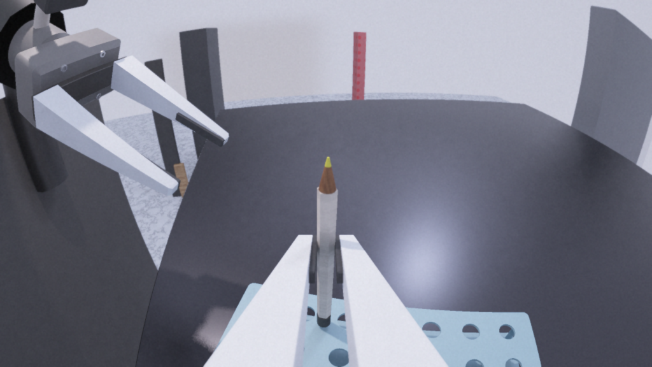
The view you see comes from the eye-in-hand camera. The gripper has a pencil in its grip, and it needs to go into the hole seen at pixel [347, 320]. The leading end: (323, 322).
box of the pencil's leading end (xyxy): [318, 318, 328, 327]
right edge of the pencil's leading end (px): (328, 322)
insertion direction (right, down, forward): [0.00, 0.86, 0.50]
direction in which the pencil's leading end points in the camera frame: [-0.02, 0.85, 0.52]
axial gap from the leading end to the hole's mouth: 2.1 mm
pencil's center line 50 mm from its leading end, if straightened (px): (323, 270)
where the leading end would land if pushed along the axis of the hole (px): (323, 324)
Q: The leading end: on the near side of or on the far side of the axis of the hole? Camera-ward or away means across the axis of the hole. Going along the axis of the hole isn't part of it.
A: near side
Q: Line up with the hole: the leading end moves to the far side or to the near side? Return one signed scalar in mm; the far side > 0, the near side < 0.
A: 3.6
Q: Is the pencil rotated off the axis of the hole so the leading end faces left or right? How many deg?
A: left, 1 degree
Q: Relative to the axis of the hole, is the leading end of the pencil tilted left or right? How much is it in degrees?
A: left, 1 degree
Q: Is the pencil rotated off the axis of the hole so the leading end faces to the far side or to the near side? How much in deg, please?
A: far side, 1 degree
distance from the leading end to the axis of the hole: 15.3 mm
